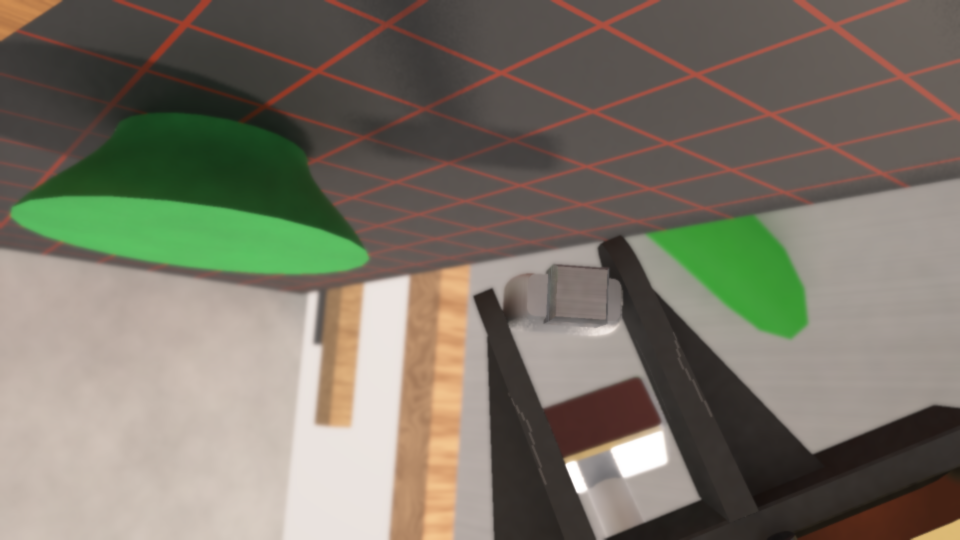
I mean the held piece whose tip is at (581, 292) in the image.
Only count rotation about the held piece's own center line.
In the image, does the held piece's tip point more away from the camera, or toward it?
Toward
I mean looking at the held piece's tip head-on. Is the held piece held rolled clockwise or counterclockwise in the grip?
Clockwise
